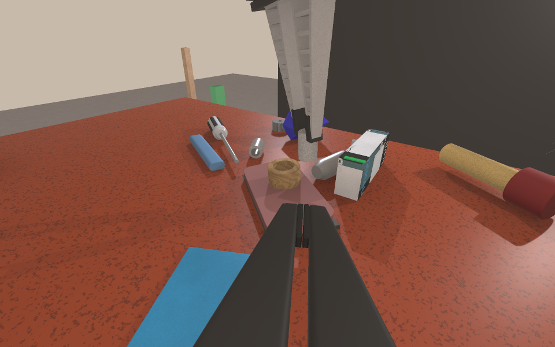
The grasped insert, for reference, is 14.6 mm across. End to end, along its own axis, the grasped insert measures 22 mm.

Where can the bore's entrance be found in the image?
[283, 165]

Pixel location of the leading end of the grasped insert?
[307, 158]

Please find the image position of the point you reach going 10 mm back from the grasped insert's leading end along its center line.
[307, 146]

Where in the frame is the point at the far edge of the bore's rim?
[283, 160]

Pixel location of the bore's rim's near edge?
[283, 170]

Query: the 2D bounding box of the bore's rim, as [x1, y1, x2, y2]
[273, 160, 294, 170]

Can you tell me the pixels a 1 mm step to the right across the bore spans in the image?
1.3

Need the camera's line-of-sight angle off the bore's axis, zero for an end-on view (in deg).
62

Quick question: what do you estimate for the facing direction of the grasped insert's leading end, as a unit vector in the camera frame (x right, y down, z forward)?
[0.06, 0.88, 0.46]

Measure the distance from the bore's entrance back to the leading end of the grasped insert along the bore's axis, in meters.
0.0055

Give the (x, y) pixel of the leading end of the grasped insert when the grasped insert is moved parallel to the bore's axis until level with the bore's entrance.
[308, 164]

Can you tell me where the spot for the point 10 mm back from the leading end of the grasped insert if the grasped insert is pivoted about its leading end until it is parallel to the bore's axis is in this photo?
[307, 146]

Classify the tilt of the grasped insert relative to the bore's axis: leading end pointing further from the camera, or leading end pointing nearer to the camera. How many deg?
2° nearer
